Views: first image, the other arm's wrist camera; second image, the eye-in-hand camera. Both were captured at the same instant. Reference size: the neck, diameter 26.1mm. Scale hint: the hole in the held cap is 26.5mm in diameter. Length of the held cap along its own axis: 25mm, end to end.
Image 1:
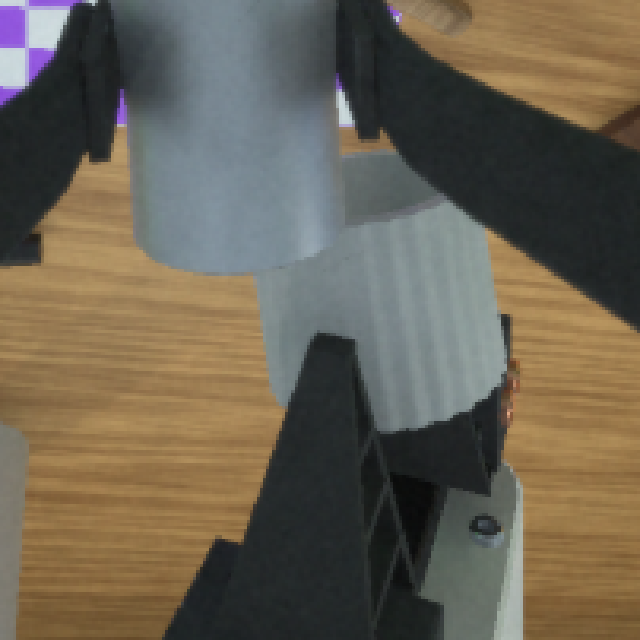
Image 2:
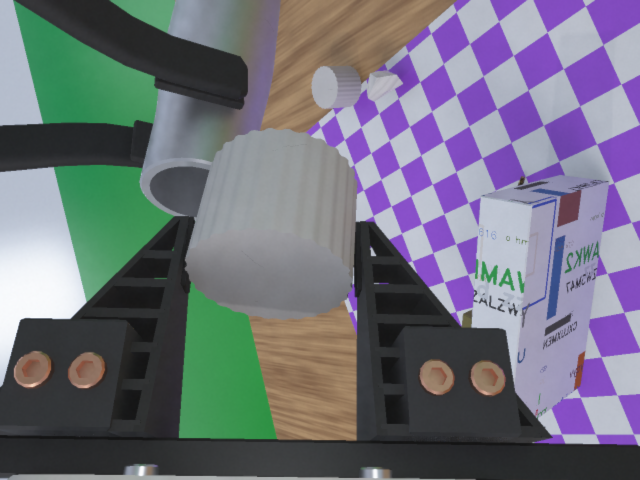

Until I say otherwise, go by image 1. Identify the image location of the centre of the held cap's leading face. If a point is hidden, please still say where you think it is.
(358, 184)
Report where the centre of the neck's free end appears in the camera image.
(239, 226)
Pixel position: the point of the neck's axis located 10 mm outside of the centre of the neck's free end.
(245, 306)
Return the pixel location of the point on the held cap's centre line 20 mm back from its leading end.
(381, 331)
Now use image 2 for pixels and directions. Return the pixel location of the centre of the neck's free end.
(196, 194)
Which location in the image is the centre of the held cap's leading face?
(283, 184)
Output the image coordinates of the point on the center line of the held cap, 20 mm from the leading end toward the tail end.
(272, 259)
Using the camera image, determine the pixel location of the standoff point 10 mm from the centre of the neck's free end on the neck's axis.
(189, 230)
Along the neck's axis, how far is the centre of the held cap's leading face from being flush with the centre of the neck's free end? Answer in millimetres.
2.2 mm
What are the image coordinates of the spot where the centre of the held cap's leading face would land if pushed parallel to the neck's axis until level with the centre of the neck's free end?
(284, 176)
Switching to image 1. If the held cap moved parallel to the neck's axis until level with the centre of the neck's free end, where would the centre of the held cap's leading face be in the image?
(357, 169)
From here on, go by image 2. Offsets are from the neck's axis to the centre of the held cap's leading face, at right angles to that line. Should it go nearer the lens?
No
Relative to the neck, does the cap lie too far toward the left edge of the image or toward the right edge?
It lies too far toward the right edge.
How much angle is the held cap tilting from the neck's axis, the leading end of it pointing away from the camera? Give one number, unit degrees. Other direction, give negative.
6
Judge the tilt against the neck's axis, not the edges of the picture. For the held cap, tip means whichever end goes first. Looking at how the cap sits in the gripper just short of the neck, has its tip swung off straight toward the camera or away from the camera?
Its tip has swung 6° away from the camera.
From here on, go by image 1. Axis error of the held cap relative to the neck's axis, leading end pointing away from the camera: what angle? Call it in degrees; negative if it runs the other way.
5
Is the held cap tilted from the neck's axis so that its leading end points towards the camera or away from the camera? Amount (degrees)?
away, 5 degrees
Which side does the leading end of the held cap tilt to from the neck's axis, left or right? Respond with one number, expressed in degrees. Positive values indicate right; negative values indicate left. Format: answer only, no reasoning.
-5
